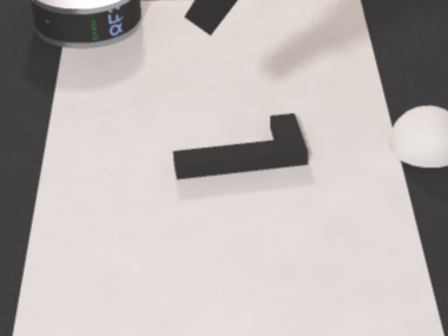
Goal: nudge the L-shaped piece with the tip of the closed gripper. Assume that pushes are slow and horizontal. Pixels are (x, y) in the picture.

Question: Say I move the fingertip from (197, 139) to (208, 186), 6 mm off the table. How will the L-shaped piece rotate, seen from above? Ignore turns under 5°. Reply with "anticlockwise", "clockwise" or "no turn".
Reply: anticlockwise
